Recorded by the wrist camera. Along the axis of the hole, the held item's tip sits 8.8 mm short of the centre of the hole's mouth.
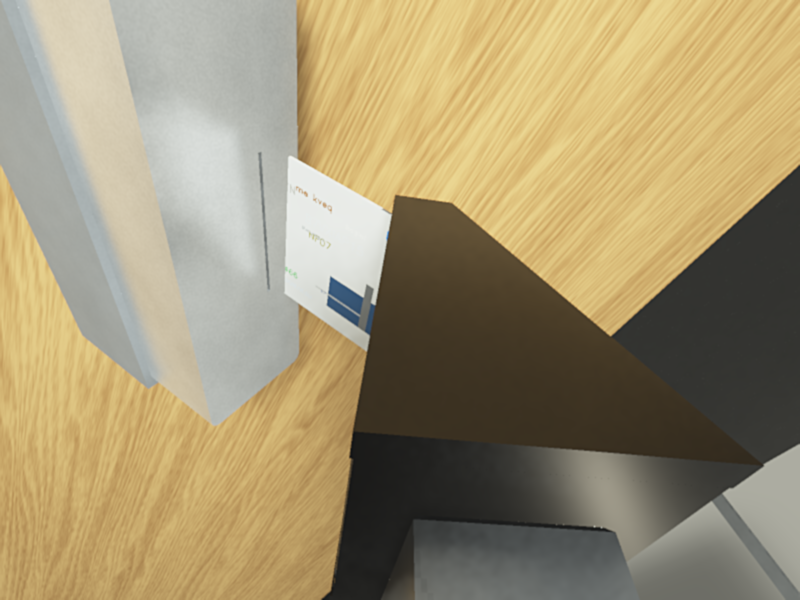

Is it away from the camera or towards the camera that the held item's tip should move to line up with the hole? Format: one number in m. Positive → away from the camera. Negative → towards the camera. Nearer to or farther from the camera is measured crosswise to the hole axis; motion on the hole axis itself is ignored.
0.0006
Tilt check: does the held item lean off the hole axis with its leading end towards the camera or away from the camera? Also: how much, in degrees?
Towards, 1°
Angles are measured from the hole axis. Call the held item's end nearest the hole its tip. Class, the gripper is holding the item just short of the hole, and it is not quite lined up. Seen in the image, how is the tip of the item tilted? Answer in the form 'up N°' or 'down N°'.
up 4°
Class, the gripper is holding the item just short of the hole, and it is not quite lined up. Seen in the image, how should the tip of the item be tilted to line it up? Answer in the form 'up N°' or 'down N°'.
down 4°
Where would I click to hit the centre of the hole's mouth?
(264, 230)
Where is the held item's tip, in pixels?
(286, 232)
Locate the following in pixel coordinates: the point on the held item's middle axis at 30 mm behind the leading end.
(356, 278)
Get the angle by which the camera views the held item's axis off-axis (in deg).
55°
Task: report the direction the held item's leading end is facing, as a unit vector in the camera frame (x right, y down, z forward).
[-0.80, -0.51, 0.31]
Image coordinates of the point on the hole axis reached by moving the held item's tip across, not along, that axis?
(284, 240)
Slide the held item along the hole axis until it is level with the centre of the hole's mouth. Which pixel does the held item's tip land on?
(267, 222)
